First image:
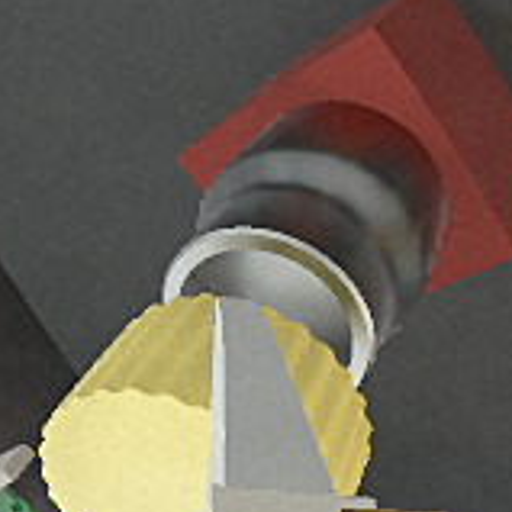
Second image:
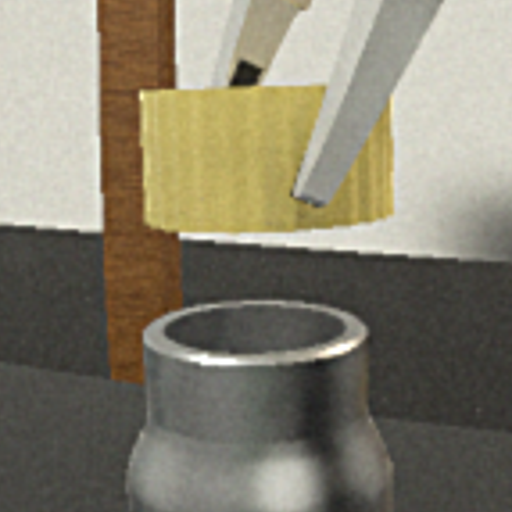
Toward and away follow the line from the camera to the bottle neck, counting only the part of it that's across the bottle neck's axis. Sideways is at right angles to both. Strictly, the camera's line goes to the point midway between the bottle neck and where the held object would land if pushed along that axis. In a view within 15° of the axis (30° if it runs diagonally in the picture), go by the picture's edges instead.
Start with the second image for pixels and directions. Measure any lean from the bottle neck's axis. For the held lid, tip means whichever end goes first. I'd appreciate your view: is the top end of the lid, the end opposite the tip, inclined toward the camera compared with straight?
No

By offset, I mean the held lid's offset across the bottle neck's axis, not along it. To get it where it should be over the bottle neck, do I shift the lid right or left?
left
